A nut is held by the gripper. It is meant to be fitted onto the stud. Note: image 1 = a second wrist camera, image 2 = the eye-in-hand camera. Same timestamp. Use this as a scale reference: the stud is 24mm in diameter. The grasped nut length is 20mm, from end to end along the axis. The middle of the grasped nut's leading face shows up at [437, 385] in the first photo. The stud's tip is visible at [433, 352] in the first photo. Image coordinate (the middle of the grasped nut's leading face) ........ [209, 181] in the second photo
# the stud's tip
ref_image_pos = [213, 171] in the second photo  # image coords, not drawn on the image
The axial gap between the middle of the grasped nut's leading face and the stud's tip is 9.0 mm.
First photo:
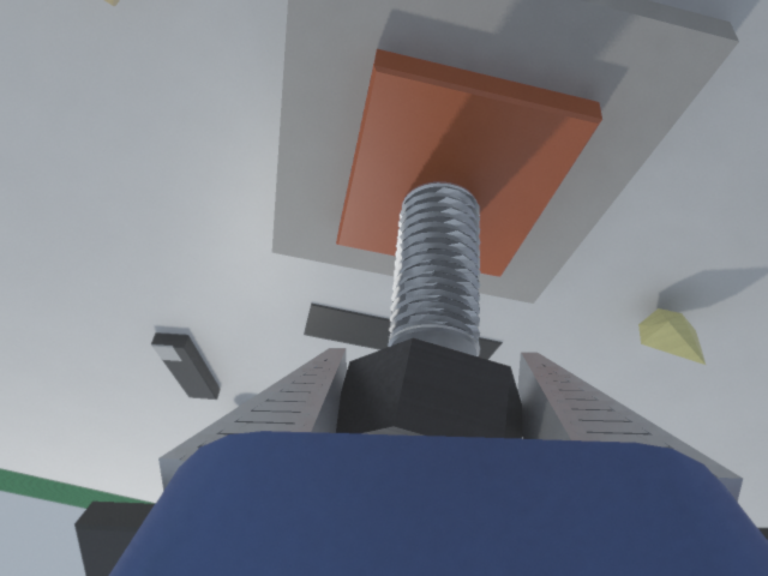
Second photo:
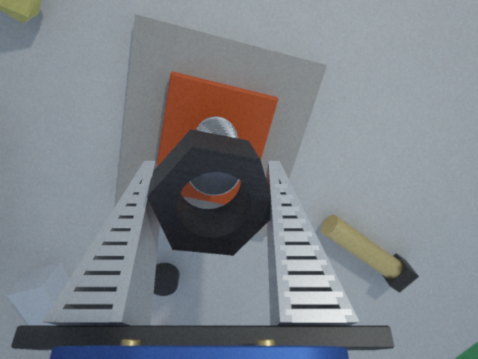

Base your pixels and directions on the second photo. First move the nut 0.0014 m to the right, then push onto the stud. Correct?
No. Tilt the nut's tail end 7° to the left, pivoting on its leading end. Then make that move, and push it straight on.
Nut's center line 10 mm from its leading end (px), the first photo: [430, 424]
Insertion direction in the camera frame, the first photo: [0.09, -0.81, 0.57]
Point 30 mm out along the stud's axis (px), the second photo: [211, 206]
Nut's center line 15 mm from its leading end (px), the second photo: [213, 198]
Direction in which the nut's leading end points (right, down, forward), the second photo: [-0.16, -0.41, 0.90]
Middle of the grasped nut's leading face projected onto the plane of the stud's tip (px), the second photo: [210, 172]
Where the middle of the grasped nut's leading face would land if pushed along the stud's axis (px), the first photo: [438, 352]

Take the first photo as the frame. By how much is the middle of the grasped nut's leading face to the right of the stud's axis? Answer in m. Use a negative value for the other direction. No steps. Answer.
0.0014

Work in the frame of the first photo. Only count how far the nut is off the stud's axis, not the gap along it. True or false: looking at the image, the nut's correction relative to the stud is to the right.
False
